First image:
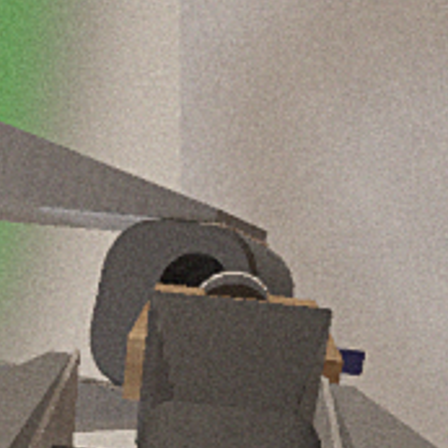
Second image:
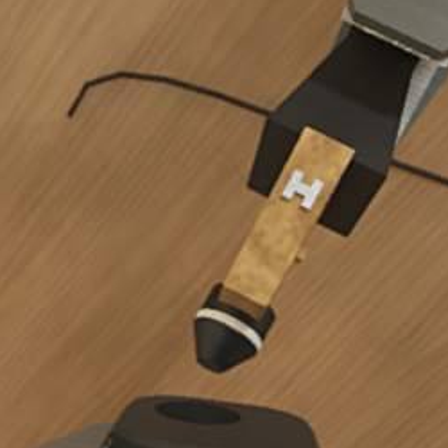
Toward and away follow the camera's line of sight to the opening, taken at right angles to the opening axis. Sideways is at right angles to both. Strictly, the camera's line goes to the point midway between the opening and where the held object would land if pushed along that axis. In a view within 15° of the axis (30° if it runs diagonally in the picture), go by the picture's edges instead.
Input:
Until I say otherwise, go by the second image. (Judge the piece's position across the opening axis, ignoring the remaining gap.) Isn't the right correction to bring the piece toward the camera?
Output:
Yes
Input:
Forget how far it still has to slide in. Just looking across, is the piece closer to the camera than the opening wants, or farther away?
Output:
farther away
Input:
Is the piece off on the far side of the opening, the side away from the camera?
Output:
Yes
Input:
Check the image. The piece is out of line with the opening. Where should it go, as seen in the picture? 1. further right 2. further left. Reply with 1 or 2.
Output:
2
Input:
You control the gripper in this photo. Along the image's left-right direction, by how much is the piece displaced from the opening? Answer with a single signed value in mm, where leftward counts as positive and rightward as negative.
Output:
-0.8 mm
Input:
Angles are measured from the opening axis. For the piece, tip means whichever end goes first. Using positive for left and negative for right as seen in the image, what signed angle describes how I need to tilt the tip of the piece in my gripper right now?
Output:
-21°
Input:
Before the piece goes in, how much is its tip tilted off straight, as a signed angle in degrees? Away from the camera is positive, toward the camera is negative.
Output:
-27°
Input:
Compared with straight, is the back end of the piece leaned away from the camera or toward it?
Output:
Away from the camera
